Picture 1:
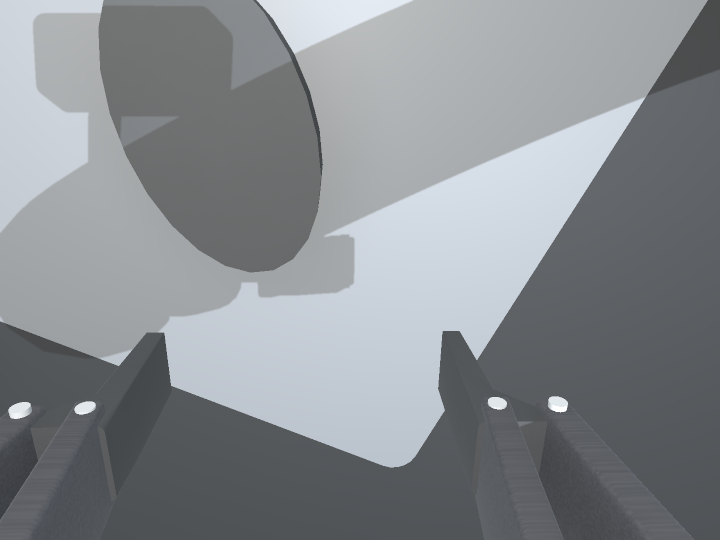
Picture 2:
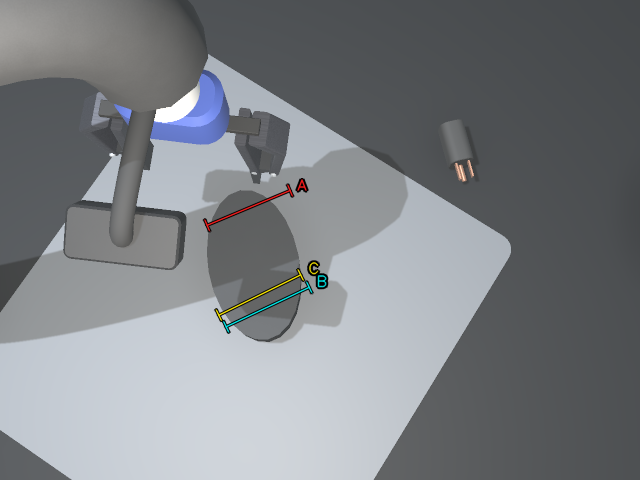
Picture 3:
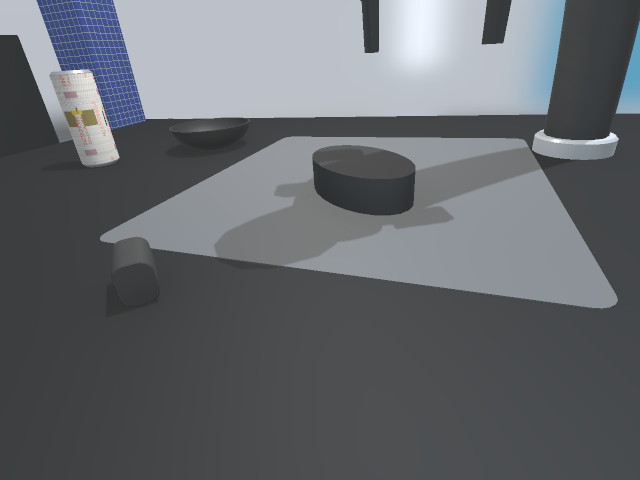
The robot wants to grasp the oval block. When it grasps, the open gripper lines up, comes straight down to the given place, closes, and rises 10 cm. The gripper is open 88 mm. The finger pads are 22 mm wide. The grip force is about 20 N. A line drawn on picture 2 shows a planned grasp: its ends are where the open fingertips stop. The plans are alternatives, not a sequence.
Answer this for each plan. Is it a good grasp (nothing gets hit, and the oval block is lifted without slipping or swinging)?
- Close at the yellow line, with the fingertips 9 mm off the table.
No
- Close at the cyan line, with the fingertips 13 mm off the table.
Yes
